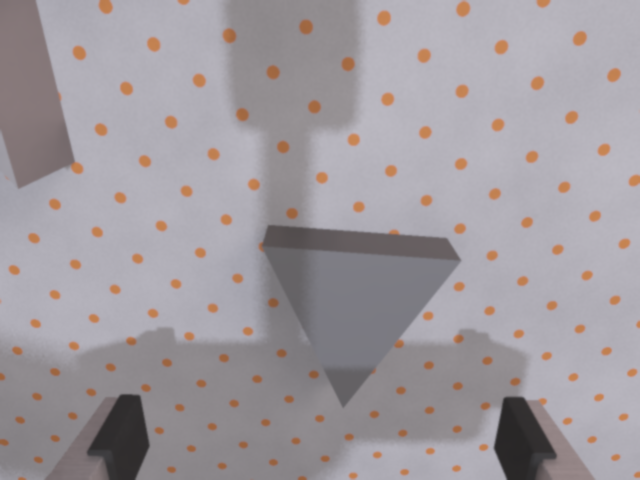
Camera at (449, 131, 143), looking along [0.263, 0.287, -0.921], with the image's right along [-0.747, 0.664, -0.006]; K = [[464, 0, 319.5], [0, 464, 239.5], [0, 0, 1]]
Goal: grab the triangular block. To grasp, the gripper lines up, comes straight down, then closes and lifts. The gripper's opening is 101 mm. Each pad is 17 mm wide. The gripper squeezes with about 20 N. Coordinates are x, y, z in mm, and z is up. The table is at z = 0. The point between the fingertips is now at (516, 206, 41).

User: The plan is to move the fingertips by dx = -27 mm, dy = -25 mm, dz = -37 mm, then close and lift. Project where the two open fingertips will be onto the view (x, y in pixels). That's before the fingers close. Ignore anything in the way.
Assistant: (178, 252) and (485, 254)

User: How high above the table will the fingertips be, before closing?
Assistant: 4 mm

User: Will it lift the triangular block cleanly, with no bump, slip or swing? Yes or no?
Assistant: Yes
